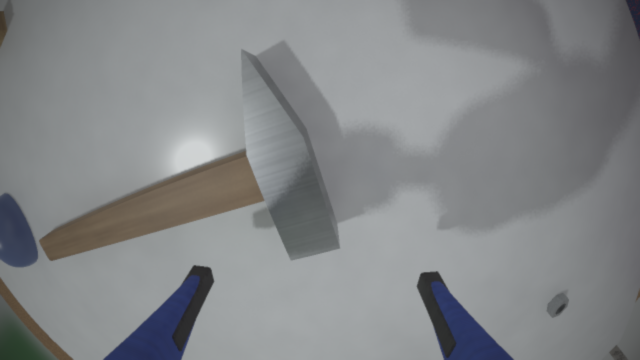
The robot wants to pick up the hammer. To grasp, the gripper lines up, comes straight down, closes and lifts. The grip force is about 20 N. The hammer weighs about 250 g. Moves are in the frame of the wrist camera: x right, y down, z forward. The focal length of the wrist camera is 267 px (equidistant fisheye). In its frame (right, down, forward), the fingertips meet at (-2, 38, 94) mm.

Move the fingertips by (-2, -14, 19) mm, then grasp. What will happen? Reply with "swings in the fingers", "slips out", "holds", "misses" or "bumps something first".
holds

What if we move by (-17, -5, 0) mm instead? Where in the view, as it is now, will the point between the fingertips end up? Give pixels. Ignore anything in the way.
(269, 267)

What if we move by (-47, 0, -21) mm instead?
(173, 295)

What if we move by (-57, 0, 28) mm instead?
(203, 255)

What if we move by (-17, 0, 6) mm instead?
(272, 275)

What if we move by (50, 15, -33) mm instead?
(475, 350)

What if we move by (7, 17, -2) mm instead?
(333, 322)
